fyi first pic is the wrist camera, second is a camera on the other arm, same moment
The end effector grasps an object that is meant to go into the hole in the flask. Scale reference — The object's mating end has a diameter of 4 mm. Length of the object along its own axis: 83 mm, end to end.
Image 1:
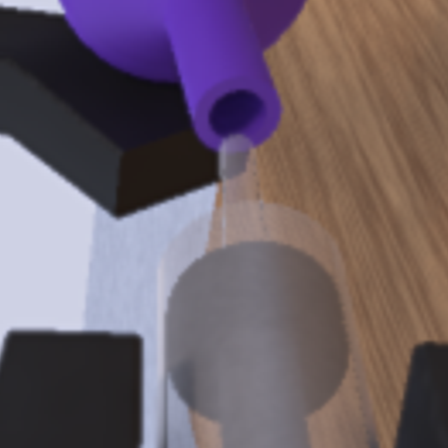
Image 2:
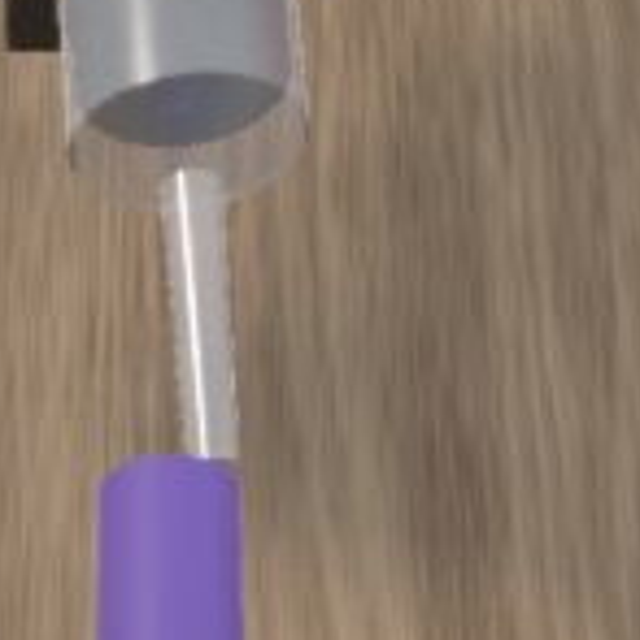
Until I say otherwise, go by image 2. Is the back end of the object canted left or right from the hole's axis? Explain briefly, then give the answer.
Leading end at (213, 468)
30 mm back along its center line: (179, 47)
If it were straight, that would be at (206, 89)
The difference has a component of 26.4 px left
At about 15.1 px/mm, that's 26.4 / 15.1 = 1.7 mm
Its back end leans asin(1.7 / 30) = 3° that way, so its leading end points right
=> Left
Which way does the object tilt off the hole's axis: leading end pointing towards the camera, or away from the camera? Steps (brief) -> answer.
Leading end at (213, 468)
30 mm back along its center line: (179, 47)
If it were straight, that would be at (206, 89)
The difference has a component of 47.7 px towards the camera
At about 10.91 px/mm, that's 47.7 / 10.91 = 4.4 mm
Its back end leans asin(4.4 / 30) = 8° that way, so its leading end points away from the camera
=> Away
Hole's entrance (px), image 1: (237, 115)
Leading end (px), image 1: (237, 149)
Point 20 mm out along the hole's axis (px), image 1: (278, 242)
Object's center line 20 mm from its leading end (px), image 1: (248, 265)
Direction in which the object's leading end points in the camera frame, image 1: [0.06, -0.59, 0.80]
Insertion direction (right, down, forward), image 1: [-0.07, -0.66, 0.75]
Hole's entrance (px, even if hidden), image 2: (168, 491)
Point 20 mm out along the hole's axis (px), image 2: (167, 227)
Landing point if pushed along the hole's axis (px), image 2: (213, 493)
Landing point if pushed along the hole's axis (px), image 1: (234, 139)
